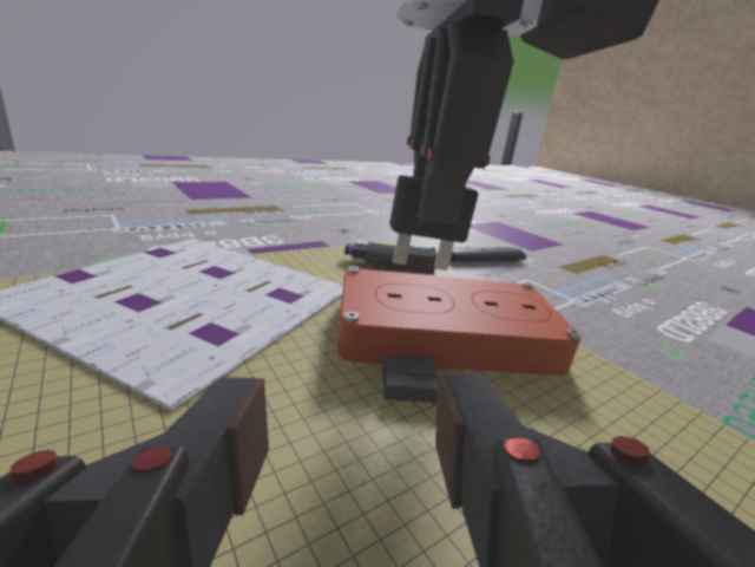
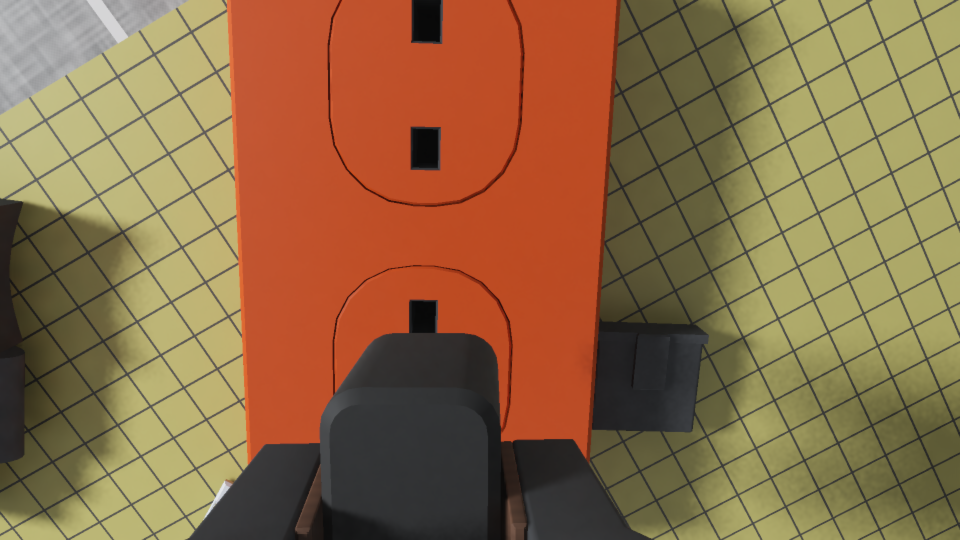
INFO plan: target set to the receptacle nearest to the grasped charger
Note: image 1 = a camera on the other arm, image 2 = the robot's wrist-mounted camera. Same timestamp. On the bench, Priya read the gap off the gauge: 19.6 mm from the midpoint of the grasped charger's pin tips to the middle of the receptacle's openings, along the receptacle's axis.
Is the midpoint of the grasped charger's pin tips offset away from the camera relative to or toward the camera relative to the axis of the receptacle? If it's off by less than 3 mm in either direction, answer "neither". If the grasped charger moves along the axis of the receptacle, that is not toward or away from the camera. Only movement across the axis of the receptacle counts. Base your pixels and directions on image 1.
Toward

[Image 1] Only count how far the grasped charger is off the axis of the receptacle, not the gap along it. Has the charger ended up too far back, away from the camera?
No

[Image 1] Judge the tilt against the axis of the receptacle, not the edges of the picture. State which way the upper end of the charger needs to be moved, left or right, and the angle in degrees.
Left, 2.8 degrees

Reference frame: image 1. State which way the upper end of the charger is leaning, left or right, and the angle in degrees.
Right, 2.8 degrees

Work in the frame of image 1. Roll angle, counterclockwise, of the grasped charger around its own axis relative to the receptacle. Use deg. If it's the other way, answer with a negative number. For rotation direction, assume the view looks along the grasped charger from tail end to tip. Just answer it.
1.6

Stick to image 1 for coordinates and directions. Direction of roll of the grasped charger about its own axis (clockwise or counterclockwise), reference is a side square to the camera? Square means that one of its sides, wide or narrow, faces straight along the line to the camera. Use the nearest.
Counterclockwise

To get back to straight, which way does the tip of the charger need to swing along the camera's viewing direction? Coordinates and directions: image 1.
Away from the camera

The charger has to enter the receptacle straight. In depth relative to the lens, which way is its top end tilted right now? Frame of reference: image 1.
Away from the lens
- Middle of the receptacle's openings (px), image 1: [414, 297]
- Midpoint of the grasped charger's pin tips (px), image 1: [420, 266]
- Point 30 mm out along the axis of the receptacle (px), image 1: [423, 244]
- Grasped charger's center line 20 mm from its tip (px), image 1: [428, 228]
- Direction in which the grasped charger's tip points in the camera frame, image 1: [-0.18, 0.93, 0.32]
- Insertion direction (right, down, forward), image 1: [-0.12, 0.92, 0.38]
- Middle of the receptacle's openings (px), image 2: [422, 374]
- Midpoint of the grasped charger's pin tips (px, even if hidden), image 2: [440, 420]
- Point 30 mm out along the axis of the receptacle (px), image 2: [414, 445]
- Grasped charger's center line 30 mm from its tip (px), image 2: [422, 509]
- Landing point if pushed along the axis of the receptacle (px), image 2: [441, 377]
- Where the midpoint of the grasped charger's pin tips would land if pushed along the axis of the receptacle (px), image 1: [414, 300]

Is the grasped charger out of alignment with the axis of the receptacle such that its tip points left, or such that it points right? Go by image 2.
Right
